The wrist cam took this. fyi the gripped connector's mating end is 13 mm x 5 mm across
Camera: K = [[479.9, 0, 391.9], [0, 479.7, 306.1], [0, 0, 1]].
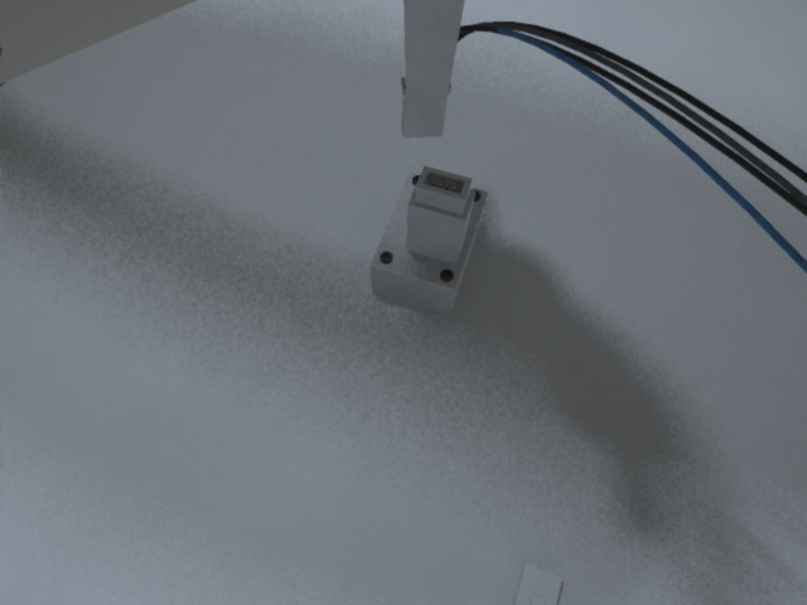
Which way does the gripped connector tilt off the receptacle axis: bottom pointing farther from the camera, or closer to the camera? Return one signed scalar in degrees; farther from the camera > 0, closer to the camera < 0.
-4
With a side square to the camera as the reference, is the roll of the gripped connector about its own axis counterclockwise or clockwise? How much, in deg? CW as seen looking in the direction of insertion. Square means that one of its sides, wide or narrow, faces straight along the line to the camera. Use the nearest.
counterclockwise, 10°
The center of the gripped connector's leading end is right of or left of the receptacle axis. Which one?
left
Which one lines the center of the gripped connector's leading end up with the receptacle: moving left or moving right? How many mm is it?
right, 9 mm
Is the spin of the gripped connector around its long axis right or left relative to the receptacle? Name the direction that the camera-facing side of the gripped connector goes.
right
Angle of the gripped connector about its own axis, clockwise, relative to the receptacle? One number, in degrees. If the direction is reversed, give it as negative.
-24
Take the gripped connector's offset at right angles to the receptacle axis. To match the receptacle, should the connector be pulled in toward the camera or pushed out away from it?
Pulled in
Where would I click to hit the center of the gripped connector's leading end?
[421, 132]
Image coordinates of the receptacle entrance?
[444, 182]
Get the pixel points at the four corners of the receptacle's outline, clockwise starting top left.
[428, 171], [465, 181], [460, 193], [423, 183]
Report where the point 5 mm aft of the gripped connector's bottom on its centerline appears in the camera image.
[422, 120]
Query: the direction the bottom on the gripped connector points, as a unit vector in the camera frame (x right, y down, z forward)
[-0.02, 0.49, 0.87]
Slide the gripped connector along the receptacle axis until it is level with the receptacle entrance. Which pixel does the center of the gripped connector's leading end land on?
[419, 165]
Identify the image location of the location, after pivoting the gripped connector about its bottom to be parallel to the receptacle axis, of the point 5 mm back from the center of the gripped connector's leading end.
[422, 120]
